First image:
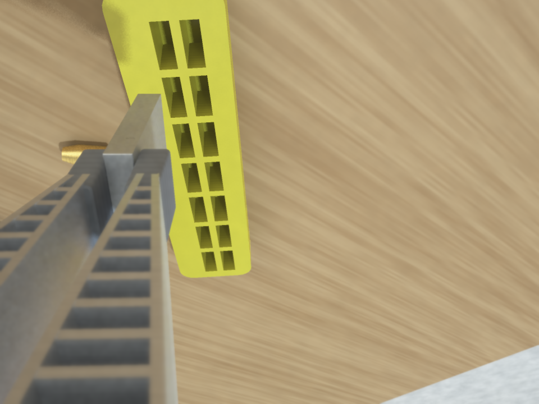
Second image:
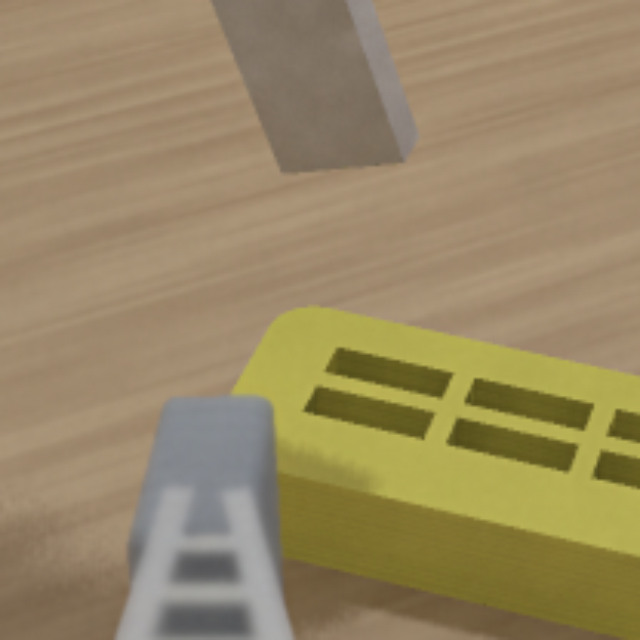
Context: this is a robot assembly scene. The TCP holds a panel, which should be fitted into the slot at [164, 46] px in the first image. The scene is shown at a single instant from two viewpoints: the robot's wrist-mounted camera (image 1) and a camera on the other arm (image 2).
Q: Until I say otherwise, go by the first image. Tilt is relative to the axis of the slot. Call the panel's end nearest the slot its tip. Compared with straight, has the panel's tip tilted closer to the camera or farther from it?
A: Farther from the camera.
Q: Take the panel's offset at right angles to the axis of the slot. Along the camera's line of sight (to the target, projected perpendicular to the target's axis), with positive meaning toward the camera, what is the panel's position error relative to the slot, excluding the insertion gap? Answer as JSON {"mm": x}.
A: {"mm": 4.0}
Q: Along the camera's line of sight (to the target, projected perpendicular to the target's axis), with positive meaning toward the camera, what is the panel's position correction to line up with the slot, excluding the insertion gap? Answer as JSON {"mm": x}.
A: {"mm": -4.0}
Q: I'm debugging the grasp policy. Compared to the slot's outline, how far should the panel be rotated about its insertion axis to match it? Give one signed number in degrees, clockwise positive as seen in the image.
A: -2°
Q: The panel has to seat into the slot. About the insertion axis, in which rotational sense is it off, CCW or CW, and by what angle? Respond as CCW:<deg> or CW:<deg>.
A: CW:2
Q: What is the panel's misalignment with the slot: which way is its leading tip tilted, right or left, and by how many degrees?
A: Right, 7 degrees
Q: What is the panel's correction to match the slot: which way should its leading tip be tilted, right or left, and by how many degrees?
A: Left, 7 degrees
